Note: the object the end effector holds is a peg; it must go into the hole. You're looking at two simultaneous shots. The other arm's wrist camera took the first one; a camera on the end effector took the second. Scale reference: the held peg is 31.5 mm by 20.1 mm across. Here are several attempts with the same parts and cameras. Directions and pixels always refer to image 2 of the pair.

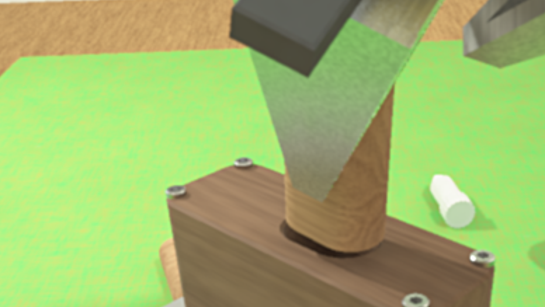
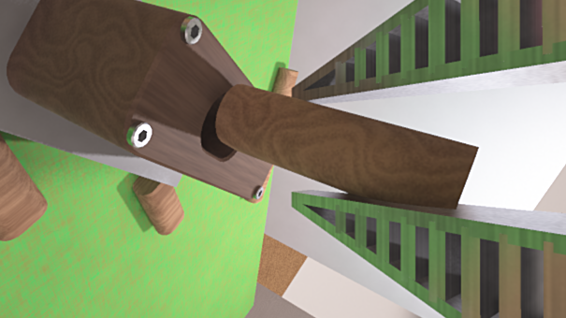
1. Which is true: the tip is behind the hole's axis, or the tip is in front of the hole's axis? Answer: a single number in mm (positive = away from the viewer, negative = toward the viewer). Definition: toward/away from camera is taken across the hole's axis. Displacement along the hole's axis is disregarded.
-5.3
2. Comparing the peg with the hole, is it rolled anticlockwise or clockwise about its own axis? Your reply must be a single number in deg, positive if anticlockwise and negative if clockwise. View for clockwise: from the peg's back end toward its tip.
1.5
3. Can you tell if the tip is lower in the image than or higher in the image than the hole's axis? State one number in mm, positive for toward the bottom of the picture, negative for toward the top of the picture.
-5.0
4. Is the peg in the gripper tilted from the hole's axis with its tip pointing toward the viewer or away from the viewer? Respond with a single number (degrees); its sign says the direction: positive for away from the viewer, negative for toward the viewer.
4.4
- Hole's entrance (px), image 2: (226, 129)
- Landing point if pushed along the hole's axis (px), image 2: (225, 113)
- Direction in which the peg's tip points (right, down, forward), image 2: [-0.80, -0.30, 0.52]
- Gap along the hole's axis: 6.6 mm

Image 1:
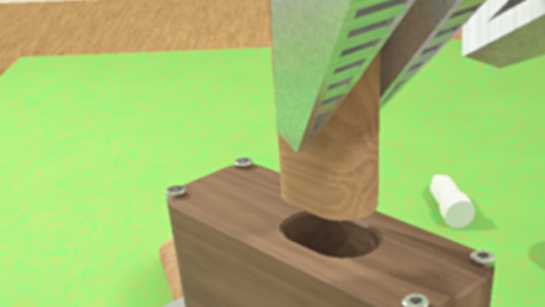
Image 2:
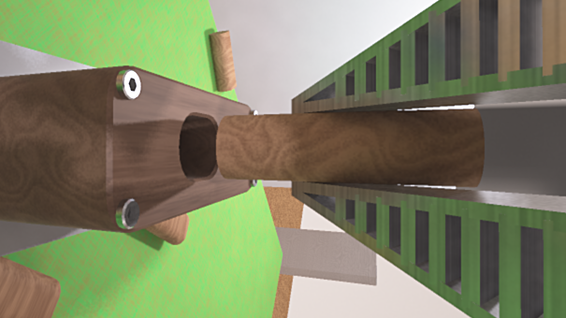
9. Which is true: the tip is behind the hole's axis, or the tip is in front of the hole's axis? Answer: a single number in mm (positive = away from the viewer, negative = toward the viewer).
0.0
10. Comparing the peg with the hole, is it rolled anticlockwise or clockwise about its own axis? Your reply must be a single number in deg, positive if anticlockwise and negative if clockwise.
0.0
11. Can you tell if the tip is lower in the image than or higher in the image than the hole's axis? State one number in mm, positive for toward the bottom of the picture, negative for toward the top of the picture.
0.0
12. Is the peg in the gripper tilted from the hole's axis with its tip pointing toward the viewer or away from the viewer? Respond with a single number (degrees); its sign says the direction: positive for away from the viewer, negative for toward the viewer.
0.0
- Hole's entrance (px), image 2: (202, 147)
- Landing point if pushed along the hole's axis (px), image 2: (202, 147)
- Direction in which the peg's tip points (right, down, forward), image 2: [-0.93, 0.00, 0.37]
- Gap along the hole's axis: 11.4 mm

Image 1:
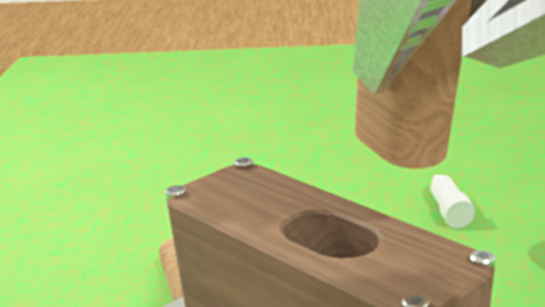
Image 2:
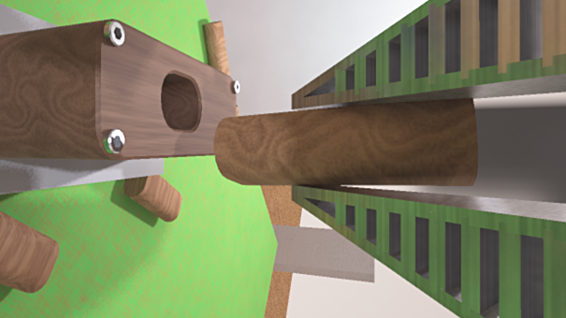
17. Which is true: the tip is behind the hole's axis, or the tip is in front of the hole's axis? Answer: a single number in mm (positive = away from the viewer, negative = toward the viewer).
-11.7
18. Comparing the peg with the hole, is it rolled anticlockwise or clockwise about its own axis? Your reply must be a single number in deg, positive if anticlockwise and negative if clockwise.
-15.0
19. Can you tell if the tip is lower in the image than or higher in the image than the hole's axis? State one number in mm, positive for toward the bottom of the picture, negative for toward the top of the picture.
18.3
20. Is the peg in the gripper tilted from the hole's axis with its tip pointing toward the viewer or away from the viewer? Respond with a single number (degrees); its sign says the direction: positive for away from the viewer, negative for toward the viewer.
7.2
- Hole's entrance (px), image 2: (183, 102)
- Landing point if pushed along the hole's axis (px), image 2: (170, 152)
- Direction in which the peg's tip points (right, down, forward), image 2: [-0.88, 0.05, 0.48]
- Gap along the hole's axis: 25.6 mm

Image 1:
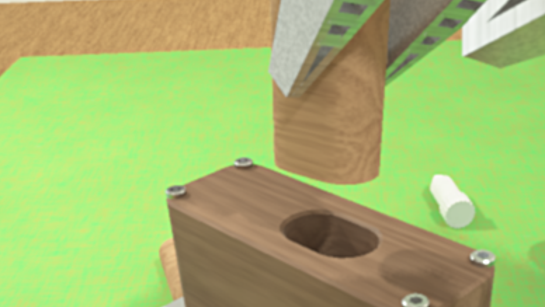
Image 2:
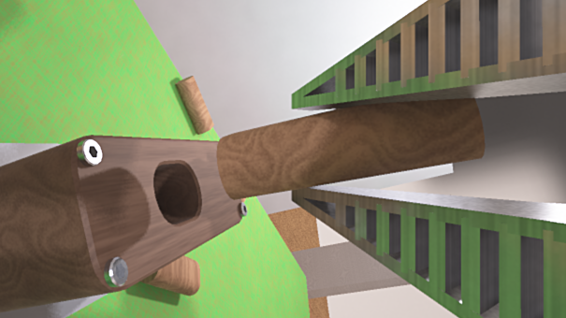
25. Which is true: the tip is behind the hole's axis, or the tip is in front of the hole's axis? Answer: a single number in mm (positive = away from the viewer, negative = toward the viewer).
-2.7
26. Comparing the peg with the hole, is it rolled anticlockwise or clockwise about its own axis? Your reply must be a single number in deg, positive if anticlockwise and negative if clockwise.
8.5
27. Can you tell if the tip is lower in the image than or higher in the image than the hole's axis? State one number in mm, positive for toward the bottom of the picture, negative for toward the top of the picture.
-3.8
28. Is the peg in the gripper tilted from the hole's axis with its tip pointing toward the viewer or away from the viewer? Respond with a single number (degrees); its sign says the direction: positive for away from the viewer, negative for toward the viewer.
0.3
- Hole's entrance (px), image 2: (180, 191)
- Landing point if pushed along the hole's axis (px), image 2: (173, 181)
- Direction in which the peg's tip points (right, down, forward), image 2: [-0.91, 0.21, 0.35]
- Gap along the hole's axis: 23.4 mm

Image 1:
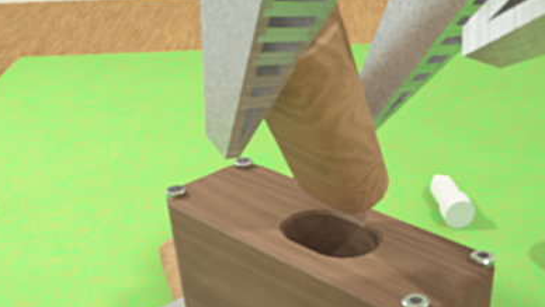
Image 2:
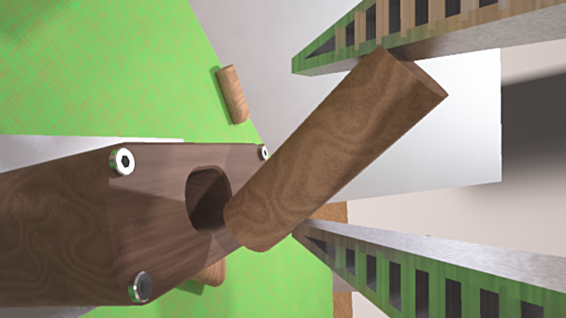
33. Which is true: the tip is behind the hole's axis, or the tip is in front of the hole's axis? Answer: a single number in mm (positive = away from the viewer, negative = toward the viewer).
5.2
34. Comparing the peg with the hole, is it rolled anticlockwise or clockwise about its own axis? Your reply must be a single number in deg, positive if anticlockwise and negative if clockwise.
2.3
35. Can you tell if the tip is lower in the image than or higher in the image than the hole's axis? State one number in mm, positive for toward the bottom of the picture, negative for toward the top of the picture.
9.1
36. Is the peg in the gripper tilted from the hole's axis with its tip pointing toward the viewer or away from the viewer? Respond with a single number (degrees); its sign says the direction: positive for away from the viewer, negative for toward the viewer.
17.4
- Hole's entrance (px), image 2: (211, 198)
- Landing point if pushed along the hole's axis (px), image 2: (221, 224)
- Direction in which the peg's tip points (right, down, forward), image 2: [-0.55, 0.67, 0.50]
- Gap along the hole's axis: 13.7 mm
